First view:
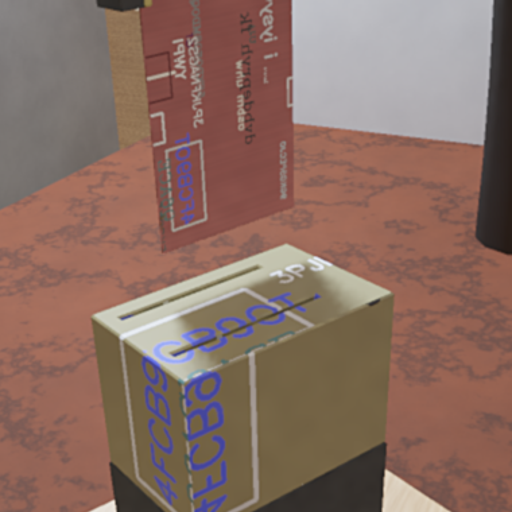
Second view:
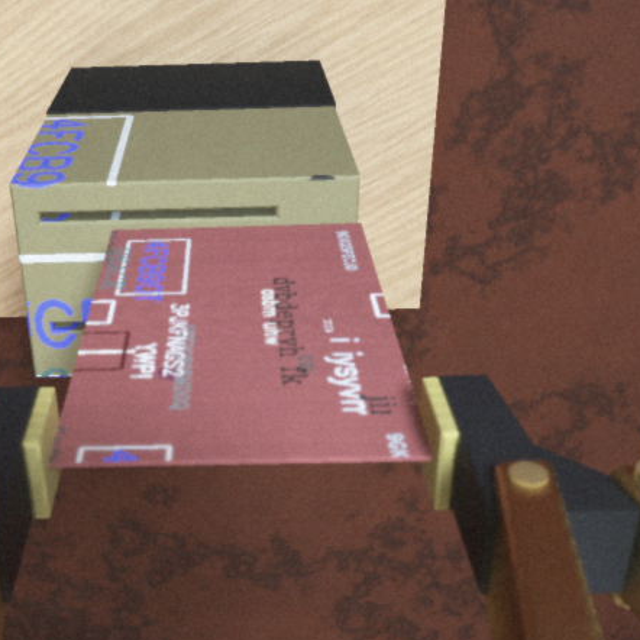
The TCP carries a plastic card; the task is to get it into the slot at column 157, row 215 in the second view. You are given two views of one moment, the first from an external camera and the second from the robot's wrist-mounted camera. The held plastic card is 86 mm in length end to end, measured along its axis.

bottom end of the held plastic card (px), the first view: x=230, y=229
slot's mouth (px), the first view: x=193, y=291
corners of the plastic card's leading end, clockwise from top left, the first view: x=165, y=252, x=289, y=207, x=291, y=208, x=167, y=253
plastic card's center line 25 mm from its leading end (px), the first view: x=227, y=155
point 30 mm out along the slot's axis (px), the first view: x=187, y=204
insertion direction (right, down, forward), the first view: [0.07, 0.85, 0.52]
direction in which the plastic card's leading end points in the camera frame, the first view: [0.08, 0.85, 0.52]
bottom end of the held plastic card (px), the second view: x=235, y=228
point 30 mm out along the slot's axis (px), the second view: x=148, y=270
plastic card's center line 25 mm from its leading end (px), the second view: x=236, y=277
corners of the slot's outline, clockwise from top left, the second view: x=40, y=214, x=274, y=208, x=274, y=217, x=41, y=222
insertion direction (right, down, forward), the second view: [0.02, -0.49, 0.87]
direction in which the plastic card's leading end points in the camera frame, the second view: [0.03, -0.49, 0.87]
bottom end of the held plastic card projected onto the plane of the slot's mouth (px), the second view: x=235, y=202
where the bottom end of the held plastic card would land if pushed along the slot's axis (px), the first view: x=232, y=271
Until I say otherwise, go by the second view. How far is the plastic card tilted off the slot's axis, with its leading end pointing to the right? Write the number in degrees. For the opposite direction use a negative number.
0.4
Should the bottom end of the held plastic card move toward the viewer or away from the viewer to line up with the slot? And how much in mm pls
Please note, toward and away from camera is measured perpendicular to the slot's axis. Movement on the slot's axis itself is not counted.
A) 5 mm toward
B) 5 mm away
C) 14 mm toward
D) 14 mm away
B
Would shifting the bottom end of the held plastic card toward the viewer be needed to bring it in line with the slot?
no
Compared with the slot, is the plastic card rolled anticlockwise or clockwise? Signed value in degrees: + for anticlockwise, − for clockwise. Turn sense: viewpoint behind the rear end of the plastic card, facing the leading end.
0.4
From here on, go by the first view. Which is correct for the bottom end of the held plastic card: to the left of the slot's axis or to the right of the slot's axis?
right
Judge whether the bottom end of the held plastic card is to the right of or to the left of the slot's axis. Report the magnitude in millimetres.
13 mm right
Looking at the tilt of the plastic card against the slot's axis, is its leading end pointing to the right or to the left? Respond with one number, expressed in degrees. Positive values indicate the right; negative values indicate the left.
0.4
